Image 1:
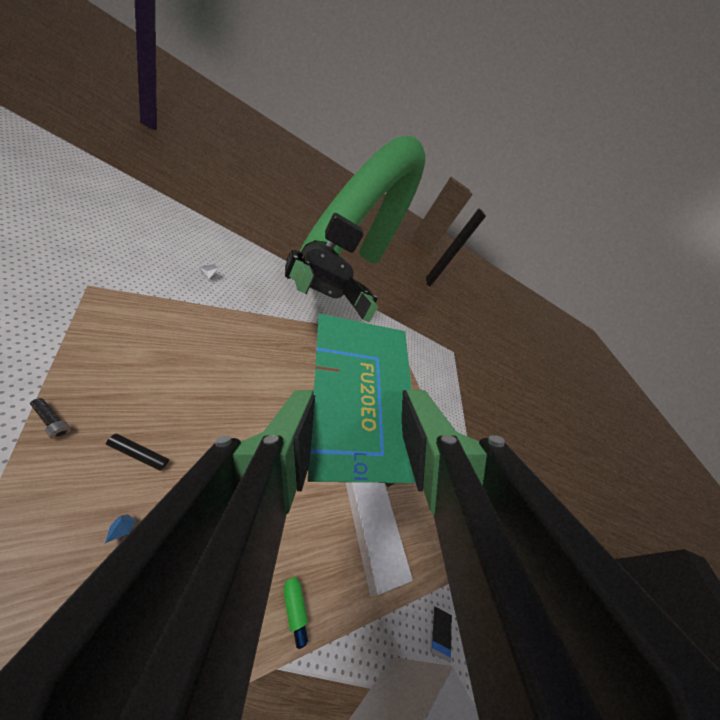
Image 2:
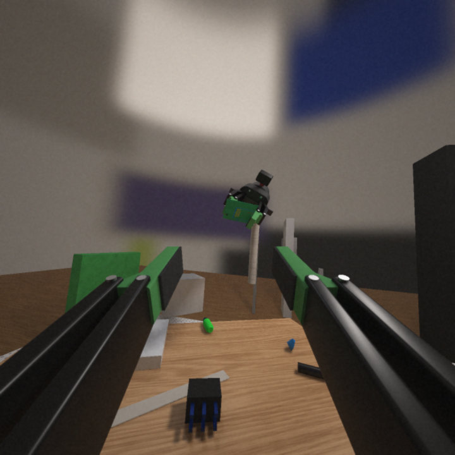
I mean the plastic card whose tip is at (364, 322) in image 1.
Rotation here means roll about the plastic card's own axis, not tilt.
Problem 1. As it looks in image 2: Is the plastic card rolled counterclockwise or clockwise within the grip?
counterclockwise
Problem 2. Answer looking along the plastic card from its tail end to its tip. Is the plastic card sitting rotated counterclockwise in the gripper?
no
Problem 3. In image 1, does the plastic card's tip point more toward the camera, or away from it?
away
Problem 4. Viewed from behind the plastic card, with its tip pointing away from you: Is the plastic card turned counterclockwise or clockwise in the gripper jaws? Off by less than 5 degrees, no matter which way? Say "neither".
clockwise
